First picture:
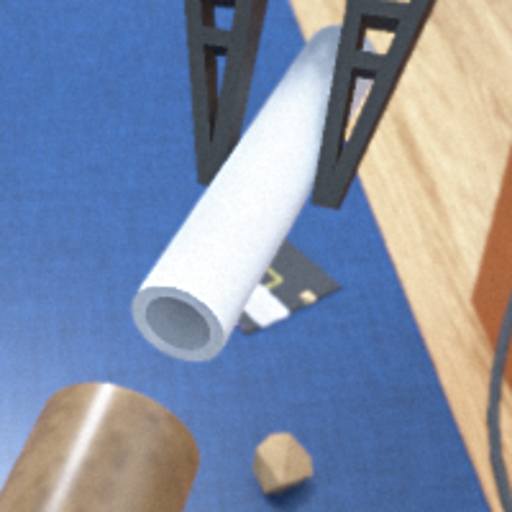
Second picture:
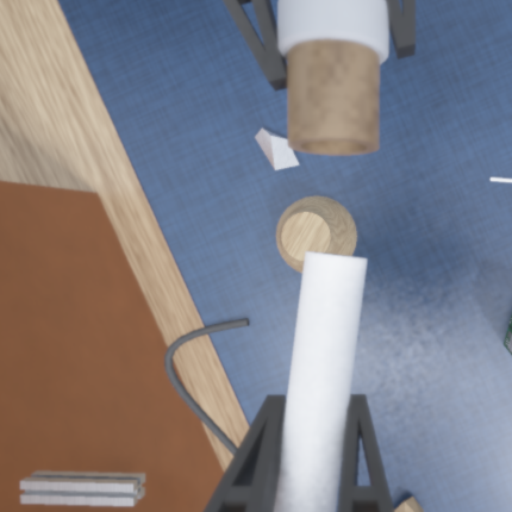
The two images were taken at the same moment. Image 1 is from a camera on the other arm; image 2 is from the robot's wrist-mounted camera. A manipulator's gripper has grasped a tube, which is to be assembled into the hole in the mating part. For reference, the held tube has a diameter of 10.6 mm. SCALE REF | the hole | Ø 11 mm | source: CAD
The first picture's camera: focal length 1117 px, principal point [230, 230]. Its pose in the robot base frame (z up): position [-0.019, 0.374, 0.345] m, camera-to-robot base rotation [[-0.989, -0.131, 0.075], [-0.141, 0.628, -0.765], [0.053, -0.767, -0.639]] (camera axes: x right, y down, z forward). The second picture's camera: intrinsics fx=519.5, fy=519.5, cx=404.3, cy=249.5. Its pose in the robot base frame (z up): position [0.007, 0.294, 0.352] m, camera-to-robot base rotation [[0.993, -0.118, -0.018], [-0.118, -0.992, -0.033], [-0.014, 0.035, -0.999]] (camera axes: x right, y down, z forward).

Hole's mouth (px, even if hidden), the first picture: [119, 440]
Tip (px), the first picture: [177, 324]
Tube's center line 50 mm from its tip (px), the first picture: [328, 80]
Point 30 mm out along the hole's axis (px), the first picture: [209, 232]
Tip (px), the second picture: [336, 255]
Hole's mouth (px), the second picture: [334, 147]
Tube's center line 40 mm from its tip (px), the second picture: [307, 484]
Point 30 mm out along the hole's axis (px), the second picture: [333, 326]
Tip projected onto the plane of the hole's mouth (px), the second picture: [336, 150]
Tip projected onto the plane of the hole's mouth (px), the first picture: [119, 459]
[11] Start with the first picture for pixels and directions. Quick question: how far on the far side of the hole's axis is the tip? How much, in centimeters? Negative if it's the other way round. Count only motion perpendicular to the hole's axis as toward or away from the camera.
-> 0.27
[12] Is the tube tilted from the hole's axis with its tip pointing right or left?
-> Left
